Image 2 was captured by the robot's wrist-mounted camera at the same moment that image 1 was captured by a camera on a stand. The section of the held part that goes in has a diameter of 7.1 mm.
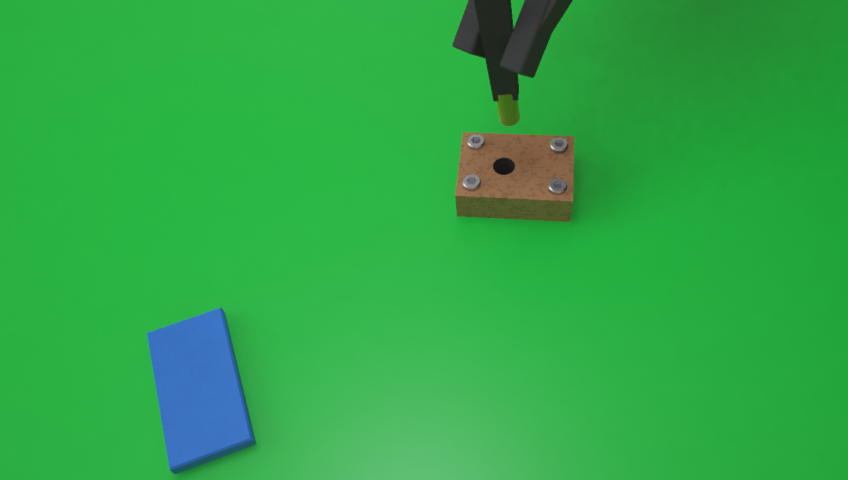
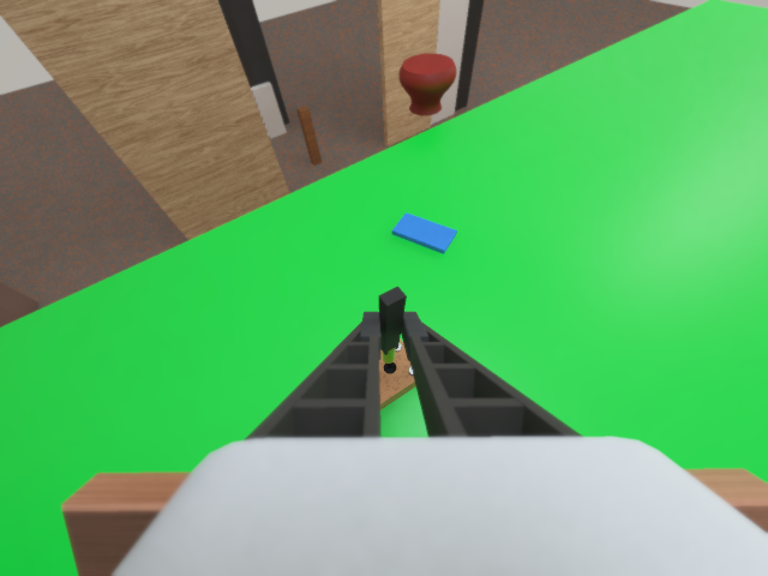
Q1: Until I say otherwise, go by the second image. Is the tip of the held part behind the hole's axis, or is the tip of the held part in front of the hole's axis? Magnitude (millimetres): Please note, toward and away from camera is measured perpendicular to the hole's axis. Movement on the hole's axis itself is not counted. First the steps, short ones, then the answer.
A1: The second image: lower end at (388, 357), hole at (389, 367)
The first image: lower end at (509, 118), hole at (503, 166)
Let g be the gap along the axis, d the offset away from the second image's camera, and s the offset to the right in the second image
s ≈ -0.4 mm
In the second image it looks 5.3 mm out along the axis: 0.35 g + 0.94 d = 5.3
In the first image it looks 16.2 mm out along the axis: 0.63 g - 0.67 d + 0.4 s = 16.2
Solving: g = 22.9 mm, d = -2.9 mm
Answer: 2.9 mm in front
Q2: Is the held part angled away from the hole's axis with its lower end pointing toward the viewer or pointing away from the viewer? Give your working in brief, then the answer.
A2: If it were straight, the held part would be seen about 22° from end-on
It's seen about 26° from end-on
Its upper end leans 26 - 22 = 4° away from the viewer, so its lower end points toward the viewer
Answer: toward
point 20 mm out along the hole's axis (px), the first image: (504, 129)
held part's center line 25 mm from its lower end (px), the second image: (389, 334)
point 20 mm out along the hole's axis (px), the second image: (388, 355)
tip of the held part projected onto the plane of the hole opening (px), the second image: (389, 372)
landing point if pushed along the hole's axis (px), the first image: (508, 161)
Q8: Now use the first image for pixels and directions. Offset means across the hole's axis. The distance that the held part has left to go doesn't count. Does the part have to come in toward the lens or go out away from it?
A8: in
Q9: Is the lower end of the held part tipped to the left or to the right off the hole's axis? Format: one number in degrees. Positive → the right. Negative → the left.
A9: 6
